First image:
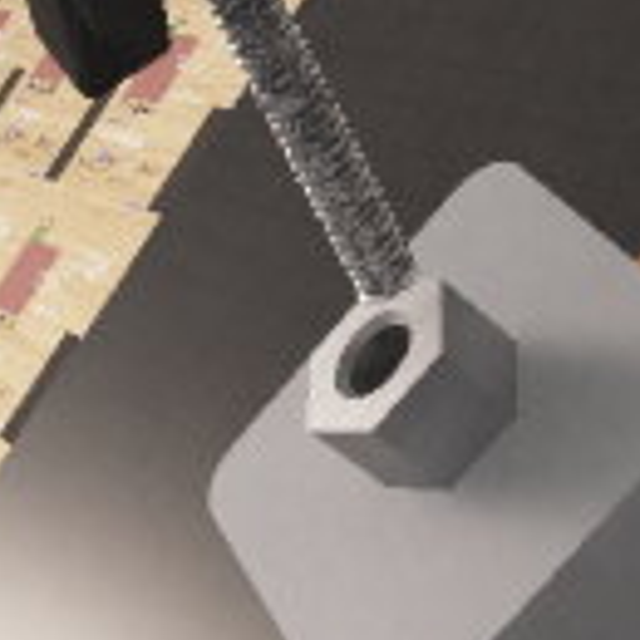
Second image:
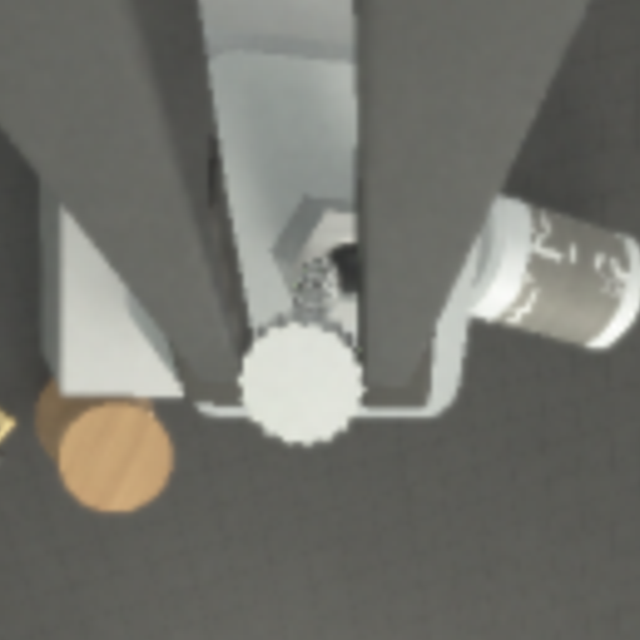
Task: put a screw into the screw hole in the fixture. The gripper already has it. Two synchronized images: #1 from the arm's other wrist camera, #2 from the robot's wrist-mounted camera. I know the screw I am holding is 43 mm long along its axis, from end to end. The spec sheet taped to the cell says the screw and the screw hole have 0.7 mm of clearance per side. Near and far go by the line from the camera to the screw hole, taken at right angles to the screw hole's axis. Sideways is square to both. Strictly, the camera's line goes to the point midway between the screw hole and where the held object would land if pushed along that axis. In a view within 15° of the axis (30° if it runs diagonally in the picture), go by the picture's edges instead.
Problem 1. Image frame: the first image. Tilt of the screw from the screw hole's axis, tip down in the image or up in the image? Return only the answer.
down
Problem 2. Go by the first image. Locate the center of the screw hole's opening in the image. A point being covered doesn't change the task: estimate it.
(373, 354)
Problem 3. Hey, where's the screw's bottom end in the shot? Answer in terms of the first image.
(390, 284)
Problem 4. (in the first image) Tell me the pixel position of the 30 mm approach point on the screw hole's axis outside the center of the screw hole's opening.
(123, 158)
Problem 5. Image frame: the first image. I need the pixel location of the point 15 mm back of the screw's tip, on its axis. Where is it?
(316, 140)
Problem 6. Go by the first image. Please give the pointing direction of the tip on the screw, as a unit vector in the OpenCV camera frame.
[0.42, 0.73, 0.54]
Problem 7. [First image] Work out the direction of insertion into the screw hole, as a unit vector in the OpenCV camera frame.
[0.67, 0.47, 0.57]
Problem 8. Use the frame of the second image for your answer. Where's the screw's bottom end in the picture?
(319, 279)
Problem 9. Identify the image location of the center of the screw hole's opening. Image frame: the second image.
(350, 270)
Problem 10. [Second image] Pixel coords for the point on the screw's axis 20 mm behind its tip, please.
(311, 323)
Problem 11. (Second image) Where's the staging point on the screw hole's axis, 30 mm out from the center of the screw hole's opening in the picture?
(428, 326)
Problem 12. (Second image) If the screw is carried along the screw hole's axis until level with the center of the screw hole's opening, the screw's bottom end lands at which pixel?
(312, 274)
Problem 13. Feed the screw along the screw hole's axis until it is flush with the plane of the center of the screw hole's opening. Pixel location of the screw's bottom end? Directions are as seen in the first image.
(412, 302)
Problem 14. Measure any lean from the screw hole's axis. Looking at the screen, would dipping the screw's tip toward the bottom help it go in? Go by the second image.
Yes
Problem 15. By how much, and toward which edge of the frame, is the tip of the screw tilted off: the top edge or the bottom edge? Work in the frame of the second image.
2° toward the top edge
